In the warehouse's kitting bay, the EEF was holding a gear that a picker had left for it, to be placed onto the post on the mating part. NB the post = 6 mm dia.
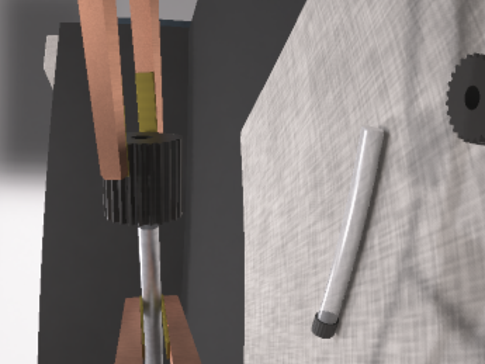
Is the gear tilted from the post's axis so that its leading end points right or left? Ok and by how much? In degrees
Left, 2 degrees
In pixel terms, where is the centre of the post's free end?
[148, 226]
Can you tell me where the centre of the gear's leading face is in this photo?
[143, 212]
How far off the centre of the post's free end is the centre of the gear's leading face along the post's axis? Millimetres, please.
4.1 mm
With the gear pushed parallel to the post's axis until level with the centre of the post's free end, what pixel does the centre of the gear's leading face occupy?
[143, 225]
